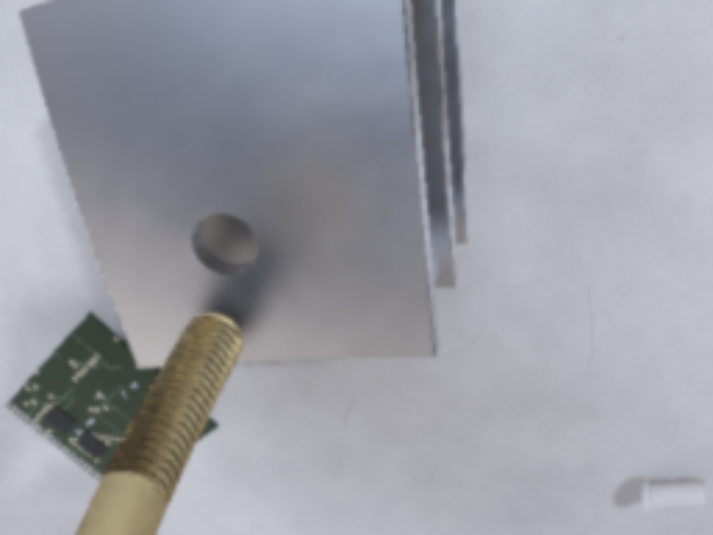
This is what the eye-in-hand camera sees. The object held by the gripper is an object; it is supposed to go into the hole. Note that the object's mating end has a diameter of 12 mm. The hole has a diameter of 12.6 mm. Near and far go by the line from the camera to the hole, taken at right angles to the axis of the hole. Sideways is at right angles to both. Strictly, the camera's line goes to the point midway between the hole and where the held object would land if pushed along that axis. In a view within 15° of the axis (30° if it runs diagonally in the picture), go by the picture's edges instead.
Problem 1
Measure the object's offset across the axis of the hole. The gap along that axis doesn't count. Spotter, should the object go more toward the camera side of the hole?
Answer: Yes
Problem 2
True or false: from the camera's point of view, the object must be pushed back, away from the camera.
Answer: False
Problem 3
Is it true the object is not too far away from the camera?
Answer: No
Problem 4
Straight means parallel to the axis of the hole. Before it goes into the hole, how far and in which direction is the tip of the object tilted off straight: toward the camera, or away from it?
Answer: 2° toward the camera
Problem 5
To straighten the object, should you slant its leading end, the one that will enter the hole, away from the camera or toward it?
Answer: away
